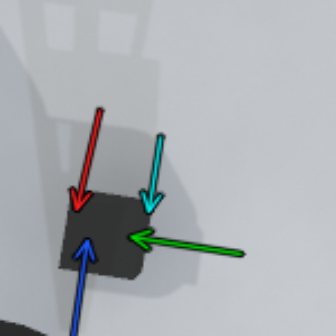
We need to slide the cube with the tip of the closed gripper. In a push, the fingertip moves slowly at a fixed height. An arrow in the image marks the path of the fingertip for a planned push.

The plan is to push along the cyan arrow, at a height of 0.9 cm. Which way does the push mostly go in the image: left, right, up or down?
down

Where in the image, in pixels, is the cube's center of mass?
(107, 233)

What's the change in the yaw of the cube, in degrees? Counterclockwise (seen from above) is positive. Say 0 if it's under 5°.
-15
